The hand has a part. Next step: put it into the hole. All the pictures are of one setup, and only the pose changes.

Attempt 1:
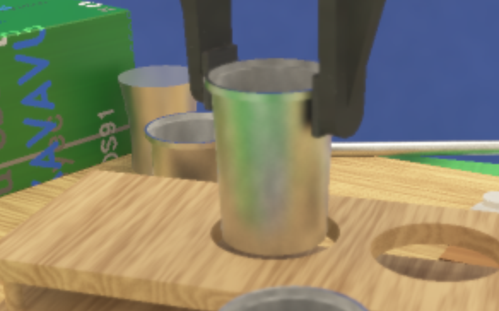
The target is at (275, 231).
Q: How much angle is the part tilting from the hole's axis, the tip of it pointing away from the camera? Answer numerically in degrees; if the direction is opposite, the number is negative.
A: 0

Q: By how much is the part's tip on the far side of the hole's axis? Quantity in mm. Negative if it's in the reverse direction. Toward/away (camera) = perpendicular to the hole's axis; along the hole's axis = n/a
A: -4
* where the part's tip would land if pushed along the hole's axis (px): (274, 237)

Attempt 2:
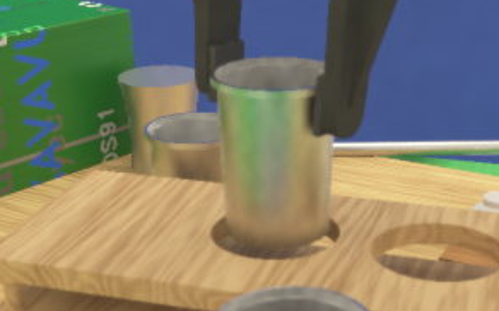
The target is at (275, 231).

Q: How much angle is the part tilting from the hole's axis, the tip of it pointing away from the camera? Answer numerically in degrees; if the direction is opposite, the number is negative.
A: 0

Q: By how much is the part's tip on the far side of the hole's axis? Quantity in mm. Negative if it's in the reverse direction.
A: 2
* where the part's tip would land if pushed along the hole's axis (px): (277, 227)

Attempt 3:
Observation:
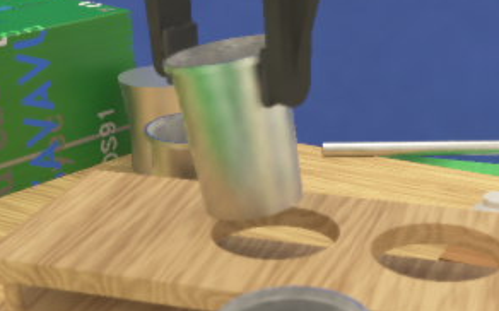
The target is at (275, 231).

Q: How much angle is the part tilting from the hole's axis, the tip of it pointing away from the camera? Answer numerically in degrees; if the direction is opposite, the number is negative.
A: -3

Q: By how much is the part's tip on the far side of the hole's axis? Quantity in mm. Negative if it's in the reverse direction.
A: 13
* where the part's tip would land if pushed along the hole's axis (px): (254, 213)

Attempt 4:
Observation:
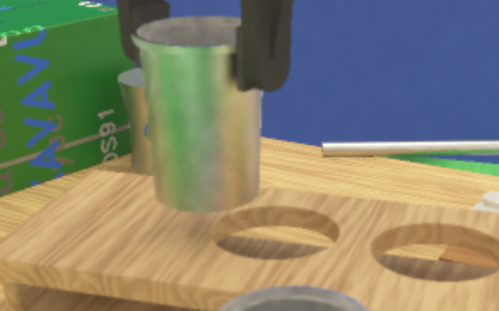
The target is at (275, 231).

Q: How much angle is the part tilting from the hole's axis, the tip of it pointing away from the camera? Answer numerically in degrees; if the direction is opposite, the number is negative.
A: 0

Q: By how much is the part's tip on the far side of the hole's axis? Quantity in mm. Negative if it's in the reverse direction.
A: 1
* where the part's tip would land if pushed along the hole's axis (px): (208, 230)
